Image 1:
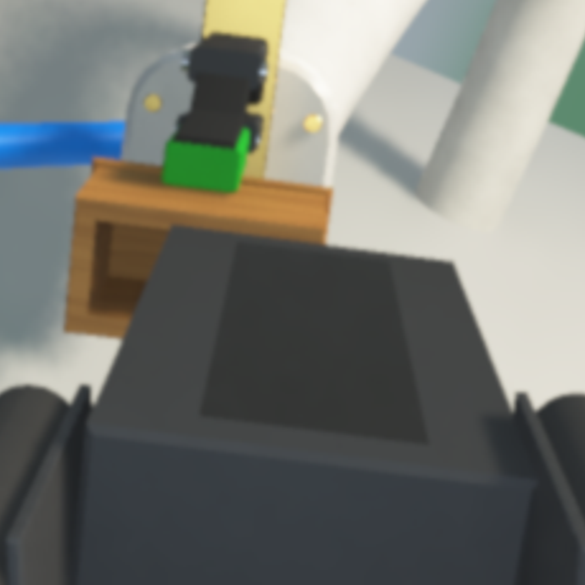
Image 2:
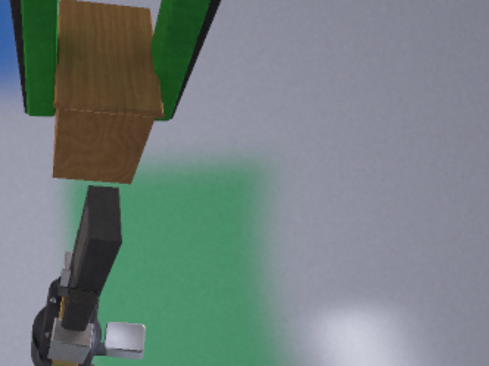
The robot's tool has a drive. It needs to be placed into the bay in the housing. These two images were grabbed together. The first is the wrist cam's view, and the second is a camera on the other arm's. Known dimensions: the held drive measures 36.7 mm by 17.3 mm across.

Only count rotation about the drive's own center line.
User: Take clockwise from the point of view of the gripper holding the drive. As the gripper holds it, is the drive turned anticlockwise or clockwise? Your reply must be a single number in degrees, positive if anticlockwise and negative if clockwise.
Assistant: -7

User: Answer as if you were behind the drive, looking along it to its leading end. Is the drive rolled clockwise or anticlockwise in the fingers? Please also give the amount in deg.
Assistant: 7 degrees clockwise

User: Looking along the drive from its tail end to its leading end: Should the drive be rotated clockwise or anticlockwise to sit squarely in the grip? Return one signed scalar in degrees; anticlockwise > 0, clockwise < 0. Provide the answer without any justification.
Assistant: +7

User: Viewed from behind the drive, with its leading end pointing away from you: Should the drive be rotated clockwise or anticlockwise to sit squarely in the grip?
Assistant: anticlockwise
